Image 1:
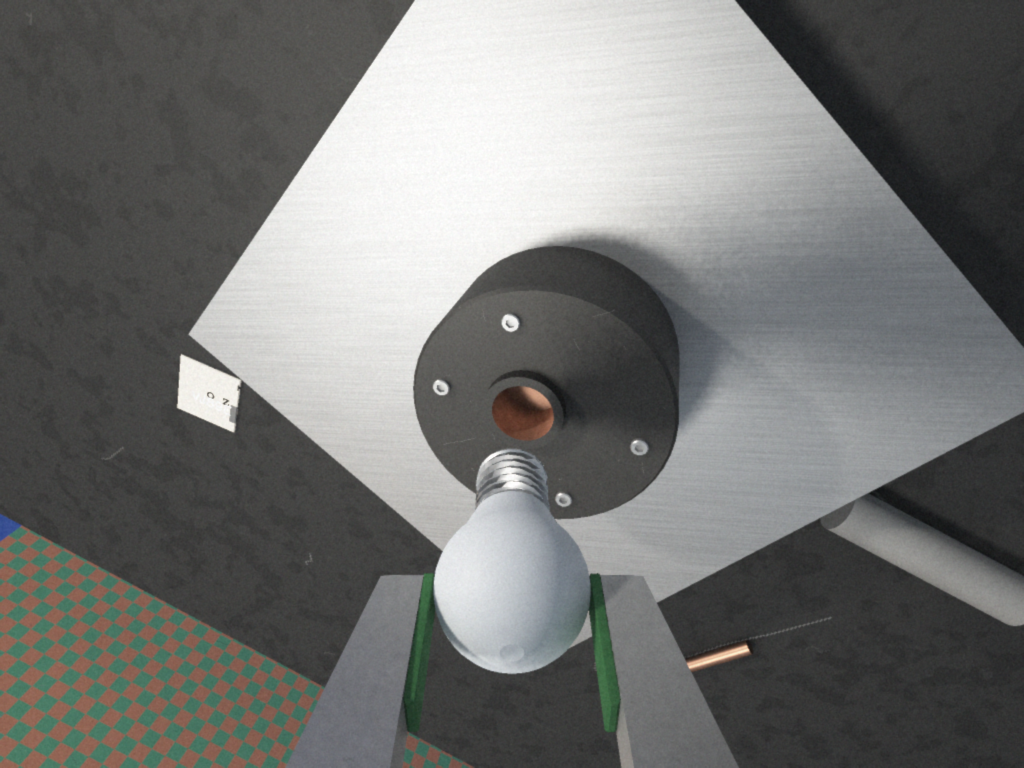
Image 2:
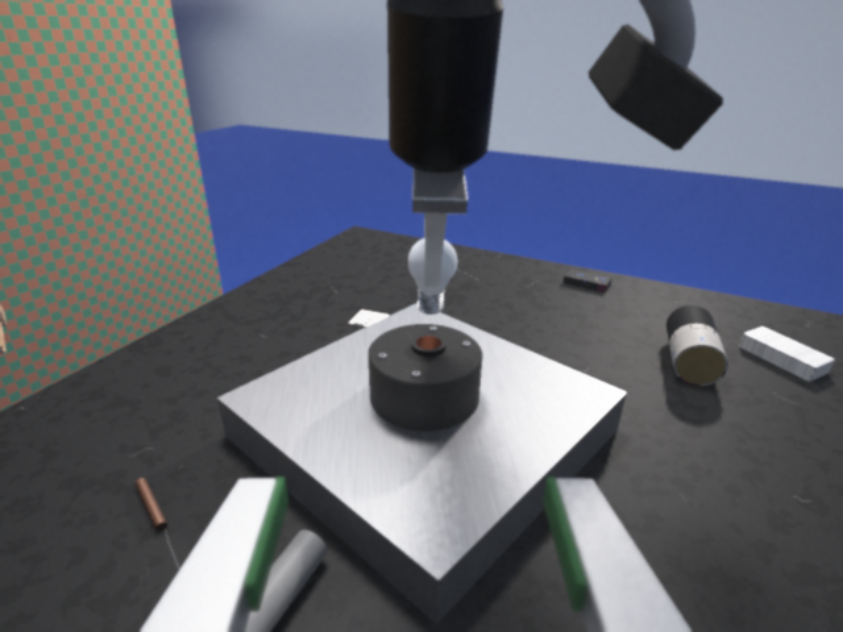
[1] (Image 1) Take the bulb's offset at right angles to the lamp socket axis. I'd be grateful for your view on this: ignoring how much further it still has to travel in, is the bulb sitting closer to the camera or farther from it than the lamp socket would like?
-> closer

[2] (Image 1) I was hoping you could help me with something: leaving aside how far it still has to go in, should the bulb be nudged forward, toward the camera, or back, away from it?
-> back

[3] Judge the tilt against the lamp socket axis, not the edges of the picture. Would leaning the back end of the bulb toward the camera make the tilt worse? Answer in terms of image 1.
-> Yes

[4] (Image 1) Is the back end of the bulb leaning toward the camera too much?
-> Yes

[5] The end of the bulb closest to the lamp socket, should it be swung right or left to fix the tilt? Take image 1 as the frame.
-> It should be swung right.

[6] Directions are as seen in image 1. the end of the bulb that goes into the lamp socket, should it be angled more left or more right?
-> right

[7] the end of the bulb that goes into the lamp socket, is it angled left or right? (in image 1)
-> left

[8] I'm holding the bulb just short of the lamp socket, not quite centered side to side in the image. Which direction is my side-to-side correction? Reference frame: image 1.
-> Leftward.

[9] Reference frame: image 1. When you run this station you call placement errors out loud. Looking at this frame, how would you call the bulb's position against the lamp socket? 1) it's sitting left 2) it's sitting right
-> 2
